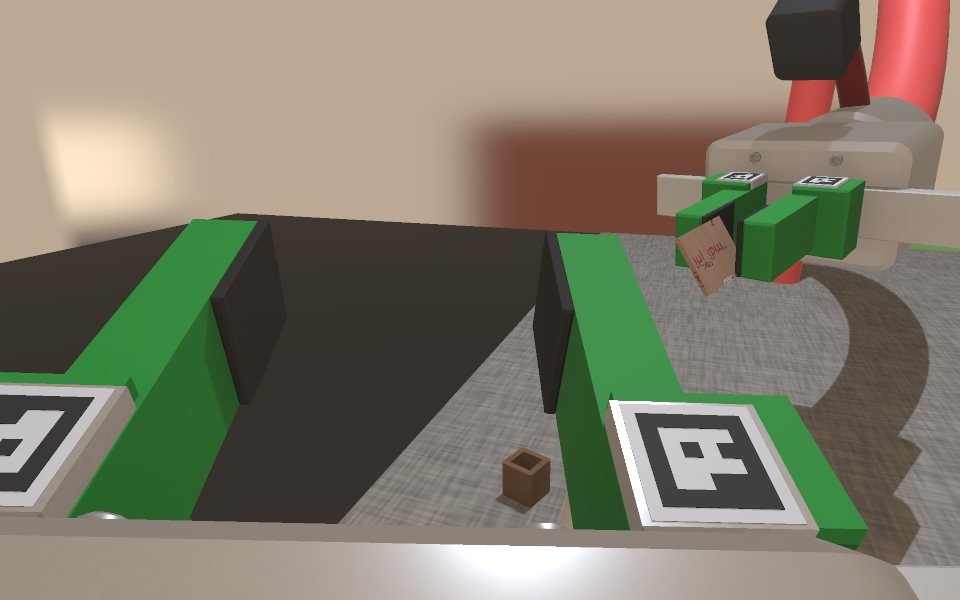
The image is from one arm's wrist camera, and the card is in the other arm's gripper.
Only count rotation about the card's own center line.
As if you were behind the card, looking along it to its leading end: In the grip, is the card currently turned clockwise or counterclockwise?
clockwise
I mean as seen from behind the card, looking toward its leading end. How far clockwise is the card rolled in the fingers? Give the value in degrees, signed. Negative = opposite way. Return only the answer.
32
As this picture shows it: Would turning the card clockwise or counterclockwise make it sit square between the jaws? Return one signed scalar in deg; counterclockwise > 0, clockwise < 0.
-32
